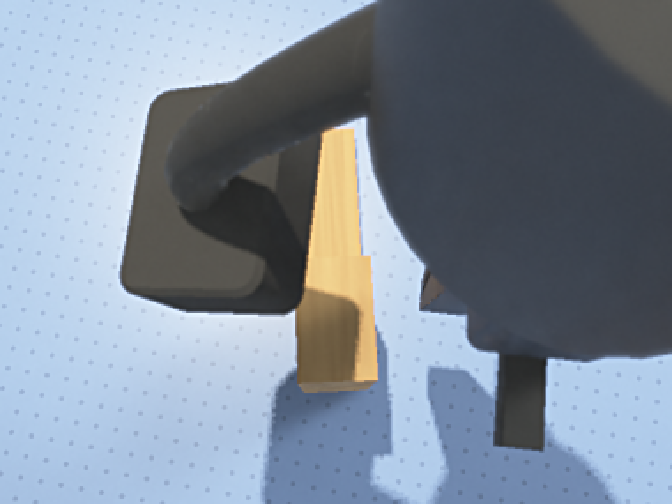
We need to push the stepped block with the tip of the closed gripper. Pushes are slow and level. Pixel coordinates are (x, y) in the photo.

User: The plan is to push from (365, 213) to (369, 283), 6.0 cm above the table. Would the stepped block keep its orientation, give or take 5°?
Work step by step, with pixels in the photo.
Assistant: In the photo, it goes mostly down.
The center of mass is at (332, 305). Projected to the push's height, it's at (333, 292).
The push's line passes right of the center of mass.
Pushing down, right of the center of mass, turns it clockwise.
Answer: No
